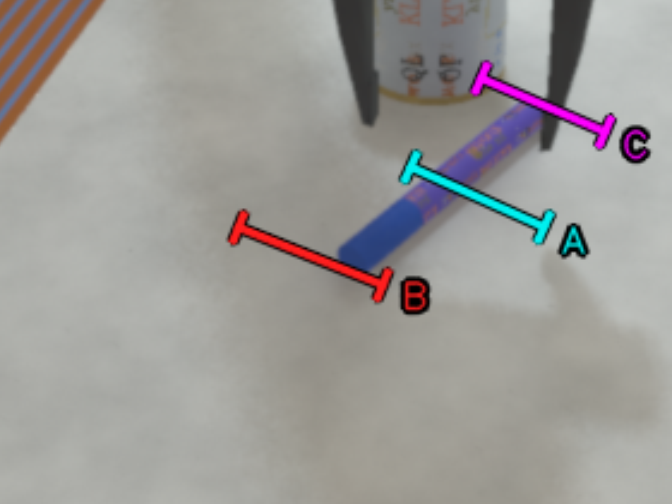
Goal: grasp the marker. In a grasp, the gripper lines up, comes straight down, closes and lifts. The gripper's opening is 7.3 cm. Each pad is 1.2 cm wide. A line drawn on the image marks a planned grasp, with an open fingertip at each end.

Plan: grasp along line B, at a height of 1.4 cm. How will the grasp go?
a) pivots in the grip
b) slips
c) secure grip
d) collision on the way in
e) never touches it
e
